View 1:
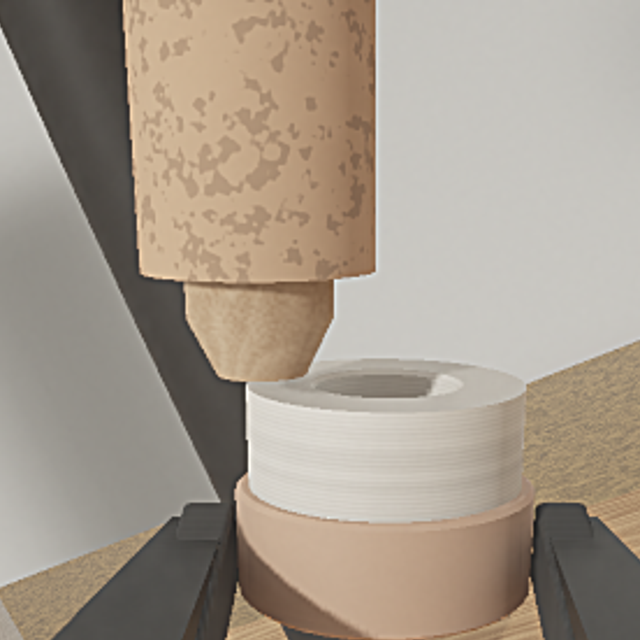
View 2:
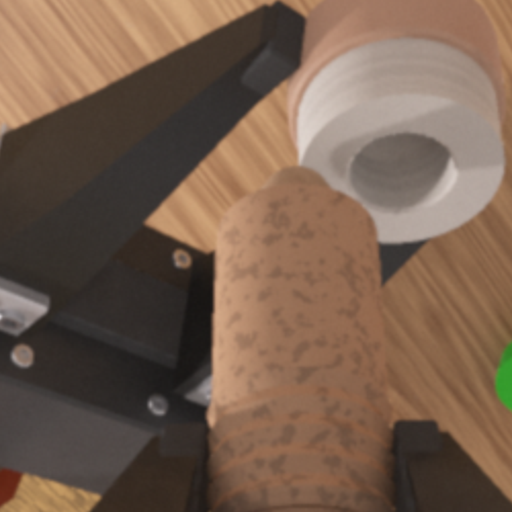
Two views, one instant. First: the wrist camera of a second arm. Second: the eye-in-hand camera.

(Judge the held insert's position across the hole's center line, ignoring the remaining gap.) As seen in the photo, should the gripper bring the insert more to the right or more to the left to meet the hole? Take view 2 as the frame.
It should bring it more to the right.

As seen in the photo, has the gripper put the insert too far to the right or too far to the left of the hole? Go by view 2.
It has put it too far to the left.

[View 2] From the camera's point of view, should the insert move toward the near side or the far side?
Toward the far side.

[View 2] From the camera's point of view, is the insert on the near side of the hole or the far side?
The near side.
